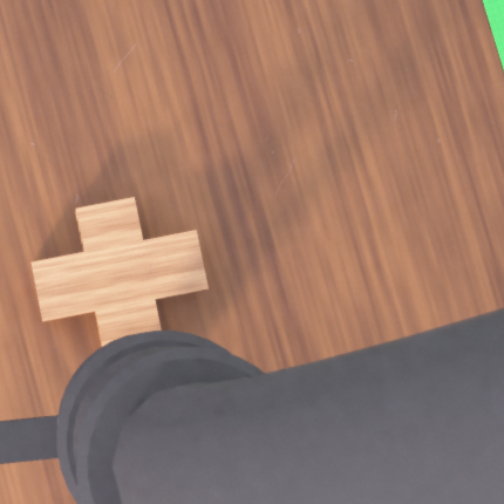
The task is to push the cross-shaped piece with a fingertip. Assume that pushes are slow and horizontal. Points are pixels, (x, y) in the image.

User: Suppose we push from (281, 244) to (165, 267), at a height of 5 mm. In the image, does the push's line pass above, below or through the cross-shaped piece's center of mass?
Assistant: Through it

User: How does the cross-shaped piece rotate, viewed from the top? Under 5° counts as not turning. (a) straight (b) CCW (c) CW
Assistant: a
